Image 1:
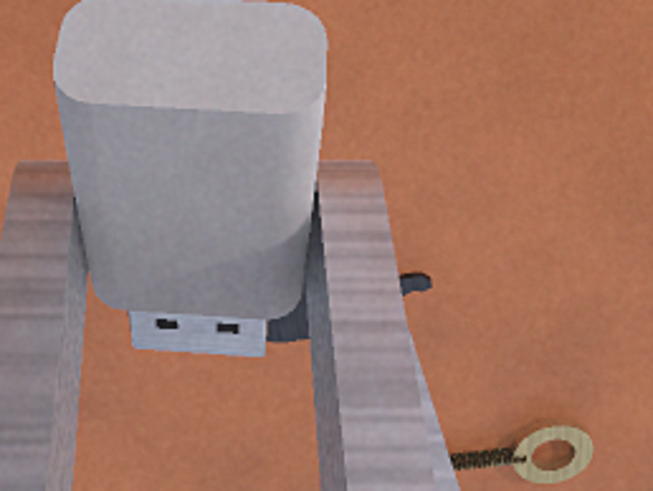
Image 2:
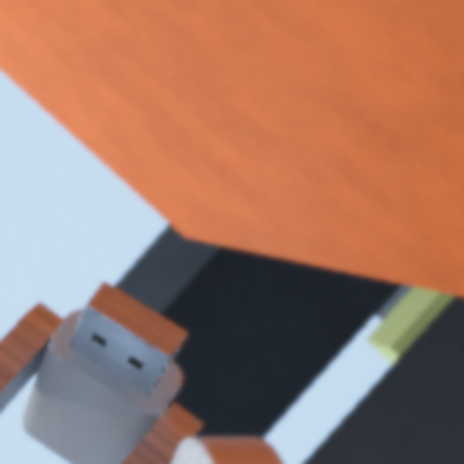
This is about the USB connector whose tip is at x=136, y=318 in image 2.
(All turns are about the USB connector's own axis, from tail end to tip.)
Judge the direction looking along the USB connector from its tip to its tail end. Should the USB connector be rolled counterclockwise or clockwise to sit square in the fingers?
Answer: Clockwise
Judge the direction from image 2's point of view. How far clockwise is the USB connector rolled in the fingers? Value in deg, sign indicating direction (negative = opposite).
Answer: -5
